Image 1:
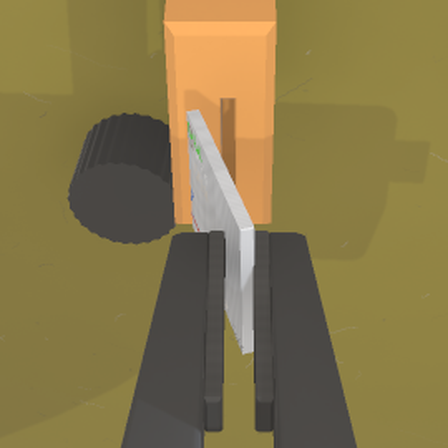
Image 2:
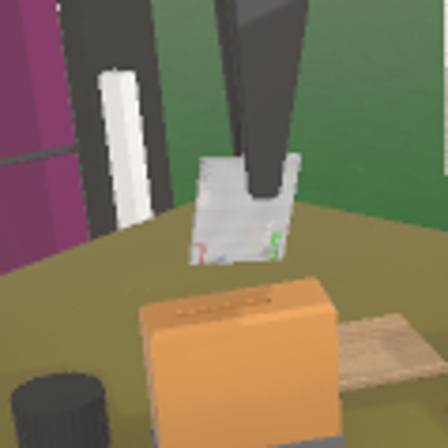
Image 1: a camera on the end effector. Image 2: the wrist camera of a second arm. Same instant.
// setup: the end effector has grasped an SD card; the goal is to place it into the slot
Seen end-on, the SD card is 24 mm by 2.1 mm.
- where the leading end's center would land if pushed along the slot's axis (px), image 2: [238, 295]
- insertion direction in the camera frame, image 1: [0.00, -0.60, 0.80]
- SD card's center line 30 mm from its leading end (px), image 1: [244, 284]
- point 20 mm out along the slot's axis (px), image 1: [227, 231]
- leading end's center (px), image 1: [195, 168]
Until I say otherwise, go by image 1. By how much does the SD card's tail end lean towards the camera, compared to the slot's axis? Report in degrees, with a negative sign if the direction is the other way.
8
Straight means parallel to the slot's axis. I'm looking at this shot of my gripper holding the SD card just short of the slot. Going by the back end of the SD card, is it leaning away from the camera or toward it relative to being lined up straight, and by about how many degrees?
Toward the camera, 8°
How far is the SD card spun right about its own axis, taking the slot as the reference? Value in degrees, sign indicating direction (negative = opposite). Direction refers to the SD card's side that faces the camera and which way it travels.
0
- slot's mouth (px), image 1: [228, 151]
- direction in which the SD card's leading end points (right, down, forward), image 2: [-0.06, 0.69, 0.72]
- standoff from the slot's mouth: 10.3 mm
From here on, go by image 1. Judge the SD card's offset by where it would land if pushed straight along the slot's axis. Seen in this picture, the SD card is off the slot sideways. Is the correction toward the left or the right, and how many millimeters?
Toward the right, 5.7 mm
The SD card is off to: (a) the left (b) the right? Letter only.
a
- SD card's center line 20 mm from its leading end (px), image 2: [245, 197]
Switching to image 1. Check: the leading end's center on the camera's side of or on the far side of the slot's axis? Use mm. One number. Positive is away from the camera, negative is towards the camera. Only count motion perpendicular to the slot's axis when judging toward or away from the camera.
-4.9
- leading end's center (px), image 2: [235, 260]
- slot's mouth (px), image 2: [223, 307]
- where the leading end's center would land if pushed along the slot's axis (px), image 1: [197, 129]
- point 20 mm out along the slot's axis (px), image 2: [217, 236]
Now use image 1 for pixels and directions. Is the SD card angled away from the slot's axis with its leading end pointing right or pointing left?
left
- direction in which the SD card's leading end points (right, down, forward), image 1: [-0.28, -0.48, 0.83]
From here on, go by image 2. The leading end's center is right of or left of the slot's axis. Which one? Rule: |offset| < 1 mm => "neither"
right
